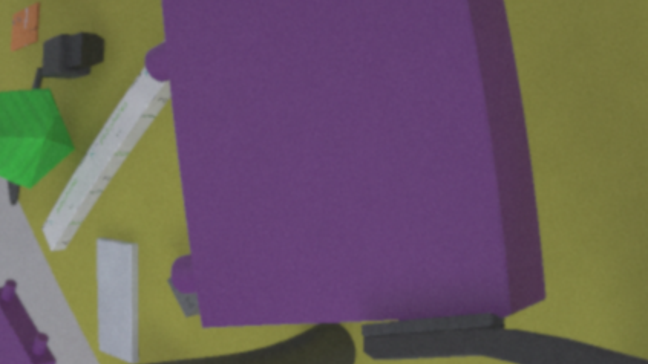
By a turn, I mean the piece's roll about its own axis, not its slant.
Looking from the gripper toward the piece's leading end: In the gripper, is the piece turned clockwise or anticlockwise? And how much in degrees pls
Anticlockwise, 14°
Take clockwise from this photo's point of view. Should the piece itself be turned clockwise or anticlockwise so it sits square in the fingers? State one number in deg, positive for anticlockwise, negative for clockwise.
-14
